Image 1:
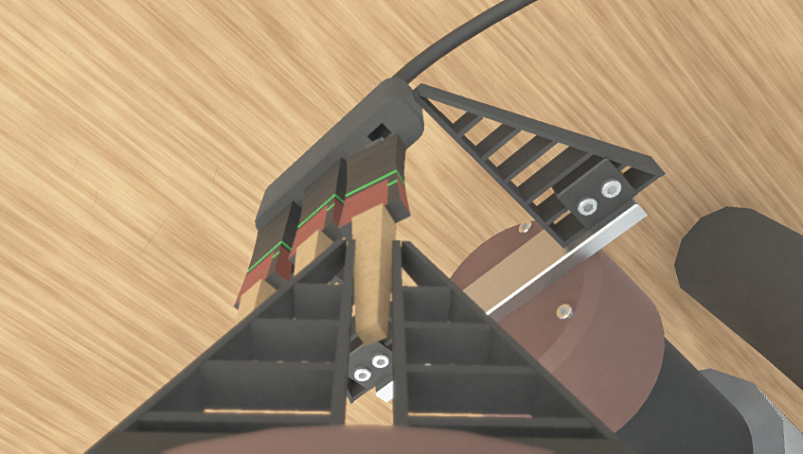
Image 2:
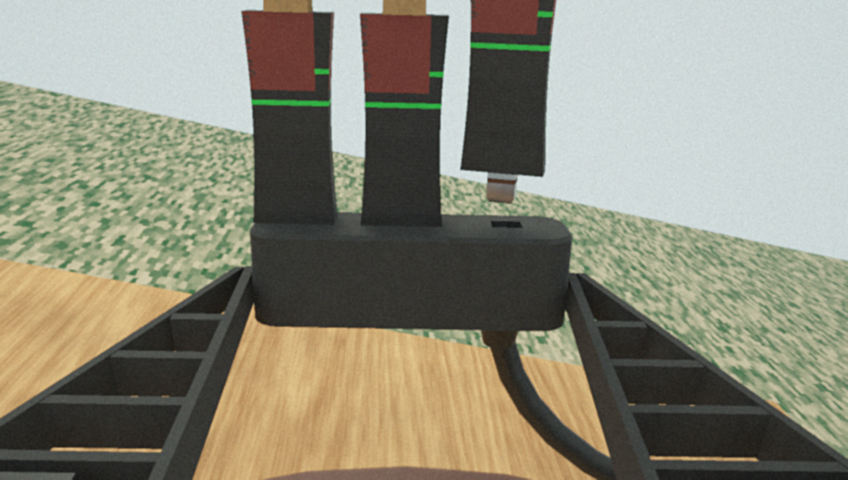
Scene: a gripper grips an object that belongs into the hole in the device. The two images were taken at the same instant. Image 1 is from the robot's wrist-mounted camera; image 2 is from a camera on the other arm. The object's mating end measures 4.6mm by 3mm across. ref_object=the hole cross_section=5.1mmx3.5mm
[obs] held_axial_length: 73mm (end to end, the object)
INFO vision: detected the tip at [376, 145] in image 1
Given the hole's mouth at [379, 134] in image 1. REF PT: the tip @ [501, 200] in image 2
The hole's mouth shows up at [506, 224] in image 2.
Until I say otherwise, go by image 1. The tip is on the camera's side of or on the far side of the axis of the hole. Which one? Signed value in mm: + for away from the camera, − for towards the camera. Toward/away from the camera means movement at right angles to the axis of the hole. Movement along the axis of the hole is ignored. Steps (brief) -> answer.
Image 1: tip at [376, 145], hole at [379, 134]
Image 2: tip at [501, 200], hole at [506, 224]
Let g be the gap along the axis, d the offset away from image 1's camera, and s the offset to the right in image 1
s ≈ -0.6 mm
In image 1 it looks 2.5 mm out along the axis: 0.37 g + 0.93 d = 2.5
In image 2 it looks 3.8 mm out along the axis: 0.95 g - 0.25 d - 0.19 s = 3.8
Solving: g = 4.2 mm, d = 1.0 mm
So: +1.0

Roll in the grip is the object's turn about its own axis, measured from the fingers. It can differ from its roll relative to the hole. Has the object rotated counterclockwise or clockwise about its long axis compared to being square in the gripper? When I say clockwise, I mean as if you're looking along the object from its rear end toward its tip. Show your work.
Across its tip, its midline runs from [369, 148] to [383, 141]
Square in the fingers, that would run from [368, 144] to [384, 145]
So it's rolled about 30° counterclockwise
So: Counterclockwise

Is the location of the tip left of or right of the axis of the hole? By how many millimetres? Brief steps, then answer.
Tip at [376, 145], hole at [379, 134]
Gap along the axis ≈ 4.2 mm
Pushed straight in, it lands at [376, 138]
Its miss has a component of 2.5 px left
Scale that way ≈ 4.11 px/mm
Offset = 2.5 / 4.11 = 0.6 mm
So: Left, 0.6 mm

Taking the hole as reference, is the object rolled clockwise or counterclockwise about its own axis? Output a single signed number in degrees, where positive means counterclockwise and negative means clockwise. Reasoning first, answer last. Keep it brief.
Across its tip, its midline runs from [369, 148] to [383, 141]
Matched to the hole, that would run from [371, 149] to [382, 140]
So it's rolled about 15° clockwise
So: -15
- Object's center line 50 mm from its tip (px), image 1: [373, 253]
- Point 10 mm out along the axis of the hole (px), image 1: [379, 150]
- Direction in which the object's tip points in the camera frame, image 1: [-0.02, -0.49, 0.87]
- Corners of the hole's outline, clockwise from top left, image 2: [490, 220], [520, 221], [523, 228], [492, 227]
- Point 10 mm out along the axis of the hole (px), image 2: [510, 166]
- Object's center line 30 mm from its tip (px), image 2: [512, 10]
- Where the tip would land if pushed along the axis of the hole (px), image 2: [499, 224]

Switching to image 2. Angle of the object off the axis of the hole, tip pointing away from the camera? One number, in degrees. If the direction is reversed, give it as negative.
0
